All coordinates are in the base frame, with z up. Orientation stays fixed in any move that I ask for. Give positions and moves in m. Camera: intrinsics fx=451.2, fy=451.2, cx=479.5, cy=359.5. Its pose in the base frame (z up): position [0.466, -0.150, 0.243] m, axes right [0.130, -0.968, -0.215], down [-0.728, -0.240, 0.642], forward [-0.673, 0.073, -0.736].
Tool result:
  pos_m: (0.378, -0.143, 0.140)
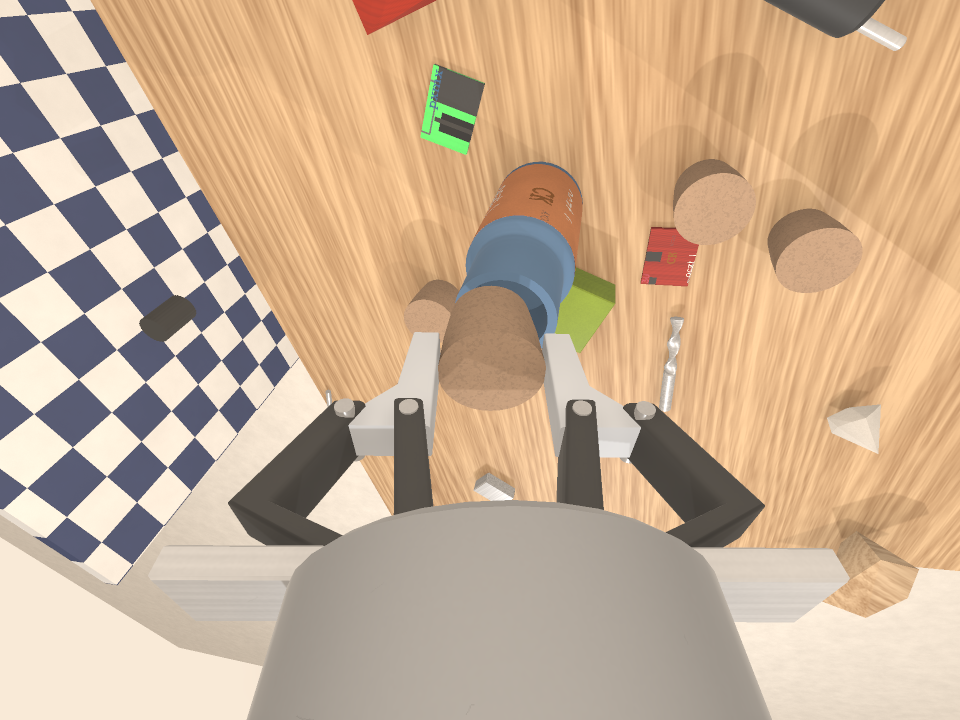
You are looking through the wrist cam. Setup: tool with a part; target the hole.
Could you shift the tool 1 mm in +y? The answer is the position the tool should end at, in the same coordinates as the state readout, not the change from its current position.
(0.378, -0.142, 0.140)
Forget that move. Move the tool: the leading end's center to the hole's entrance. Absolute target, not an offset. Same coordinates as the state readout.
(0.373, -0.147, 0.131)
